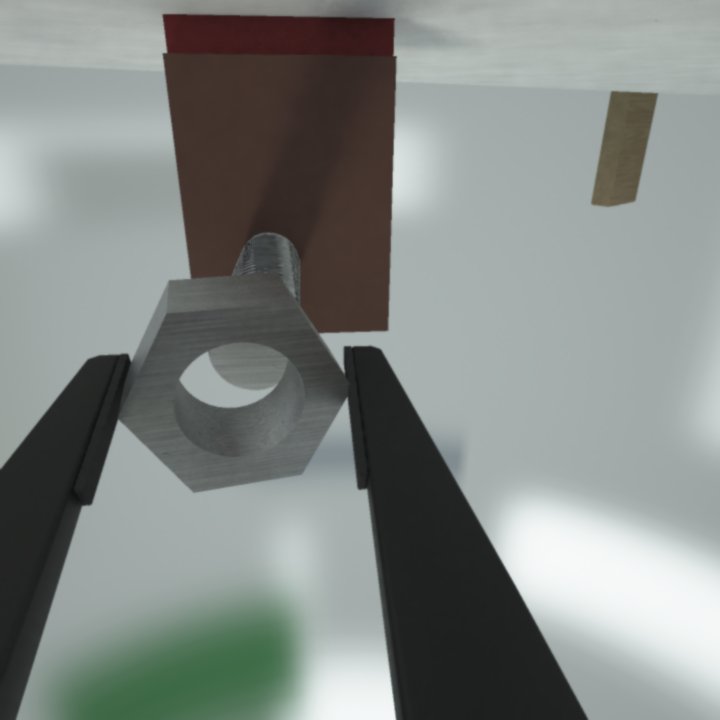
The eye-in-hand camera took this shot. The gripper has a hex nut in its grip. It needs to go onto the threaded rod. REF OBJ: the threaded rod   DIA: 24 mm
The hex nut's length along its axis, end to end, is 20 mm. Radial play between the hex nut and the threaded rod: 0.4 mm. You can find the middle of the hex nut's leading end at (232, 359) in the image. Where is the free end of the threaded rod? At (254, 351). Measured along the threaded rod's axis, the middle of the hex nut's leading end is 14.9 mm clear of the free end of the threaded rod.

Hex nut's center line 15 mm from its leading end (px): (238, 389)
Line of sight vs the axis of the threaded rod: 24 deg
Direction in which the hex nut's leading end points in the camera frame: [-0.28, -0.41, 0.87]
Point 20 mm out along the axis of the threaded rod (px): (247, 388)

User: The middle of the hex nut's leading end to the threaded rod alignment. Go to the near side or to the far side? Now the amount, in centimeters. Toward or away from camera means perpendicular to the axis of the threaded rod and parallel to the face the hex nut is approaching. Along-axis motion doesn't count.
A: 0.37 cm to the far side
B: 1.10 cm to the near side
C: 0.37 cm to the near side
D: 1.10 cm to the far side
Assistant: A

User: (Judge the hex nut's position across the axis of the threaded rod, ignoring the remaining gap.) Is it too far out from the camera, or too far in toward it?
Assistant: Too far in toward the camera, 3.7 mm.

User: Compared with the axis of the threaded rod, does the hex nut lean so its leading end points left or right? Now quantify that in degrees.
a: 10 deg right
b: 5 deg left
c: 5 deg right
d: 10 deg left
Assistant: d

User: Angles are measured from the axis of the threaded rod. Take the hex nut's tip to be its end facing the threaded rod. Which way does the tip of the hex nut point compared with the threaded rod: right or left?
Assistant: Left
